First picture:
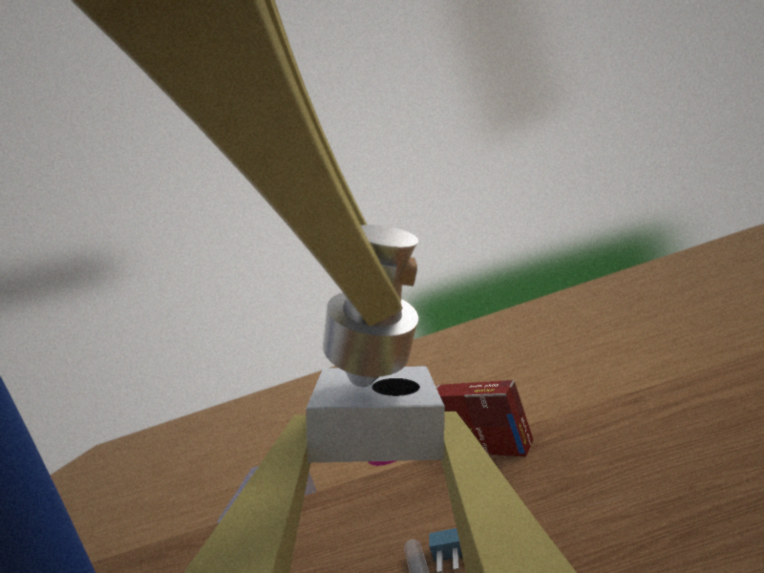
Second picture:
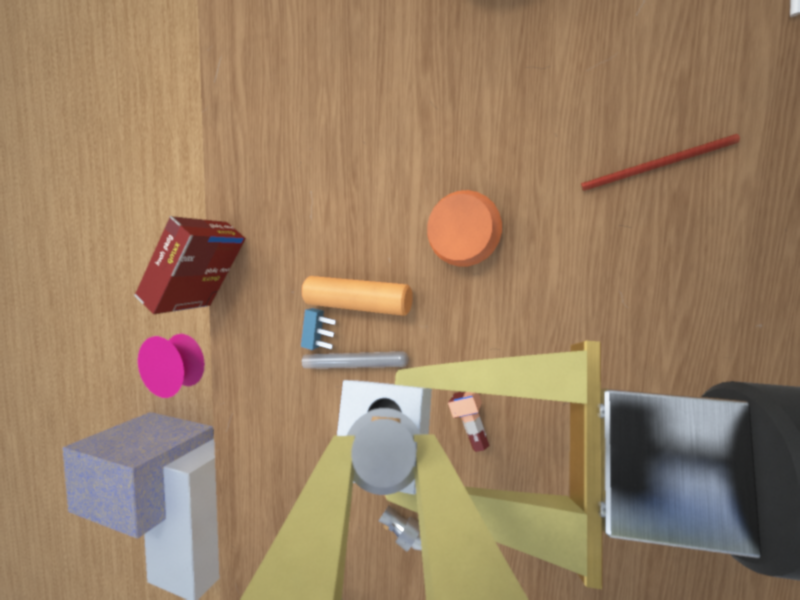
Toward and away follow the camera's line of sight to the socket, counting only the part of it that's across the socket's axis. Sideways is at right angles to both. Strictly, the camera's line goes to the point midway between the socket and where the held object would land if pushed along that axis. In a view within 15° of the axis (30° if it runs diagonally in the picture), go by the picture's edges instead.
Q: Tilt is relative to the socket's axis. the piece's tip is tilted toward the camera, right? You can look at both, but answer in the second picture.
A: no

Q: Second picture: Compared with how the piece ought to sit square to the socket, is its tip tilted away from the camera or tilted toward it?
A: Away from the camera

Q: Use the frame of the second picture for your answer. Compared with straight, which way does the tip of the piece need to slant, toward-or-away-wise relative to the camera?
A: Toward the camera

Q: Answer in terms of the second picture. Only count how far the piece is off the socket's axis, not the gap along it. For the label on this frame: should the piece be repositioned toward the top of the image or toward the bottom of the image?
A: Top

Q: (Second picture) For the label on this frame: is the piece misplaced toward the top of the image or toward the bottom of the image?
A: Bottom

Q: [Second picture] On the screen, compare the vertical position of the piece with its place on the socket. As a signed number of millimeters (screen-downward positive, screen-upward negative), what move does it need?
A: -10.7 mm
